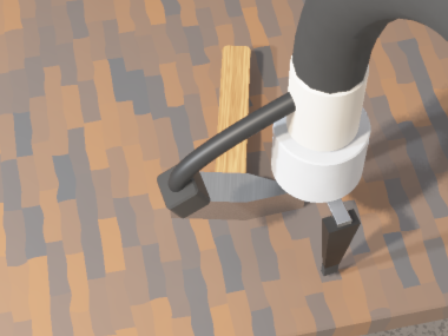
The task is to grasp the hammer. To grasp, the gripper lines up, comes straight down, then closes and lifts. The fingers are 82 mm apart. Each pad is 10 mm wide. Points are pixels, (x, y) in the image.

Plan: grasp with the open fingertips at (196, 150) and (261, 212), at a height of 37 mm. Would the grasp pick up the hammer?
No
